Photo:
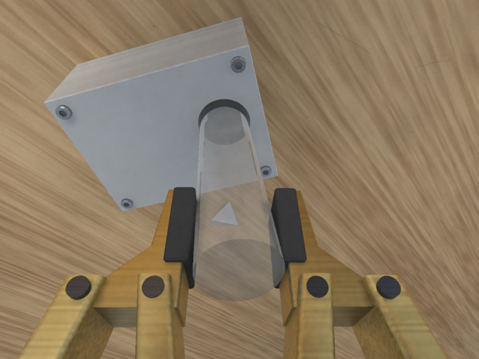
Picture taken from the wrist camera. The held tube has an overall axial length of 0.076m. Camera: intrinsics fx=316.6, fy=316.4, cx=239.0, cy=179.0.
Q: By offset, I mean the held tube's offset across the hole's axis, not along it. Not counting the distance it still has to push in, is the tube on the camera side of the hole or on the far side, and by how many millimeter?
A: On the far side, 1.0 mm.
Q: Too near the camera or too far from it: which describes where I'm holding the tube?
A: Too far from it.
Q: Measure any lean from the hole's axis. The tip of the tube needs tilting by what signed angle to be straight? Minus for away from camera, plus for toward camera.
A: +7°
